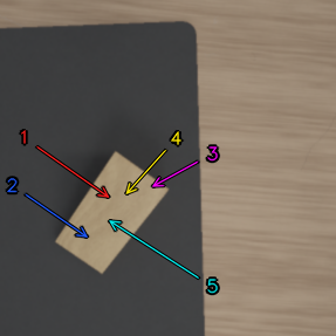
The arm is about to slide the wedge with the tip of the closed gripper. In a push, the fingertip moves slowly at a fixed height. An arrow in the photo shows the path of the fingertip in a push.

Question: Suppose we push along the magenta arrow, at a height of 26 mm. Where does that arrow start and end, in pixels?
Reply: From (197, 161) to (153, 185)

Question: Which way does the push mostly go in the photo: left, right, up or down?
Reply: left

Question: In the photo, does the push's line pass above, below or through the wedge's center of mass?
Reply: Through it

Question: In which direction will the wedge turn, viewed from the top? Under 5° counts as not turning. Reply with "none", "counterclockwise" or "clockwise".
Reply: none
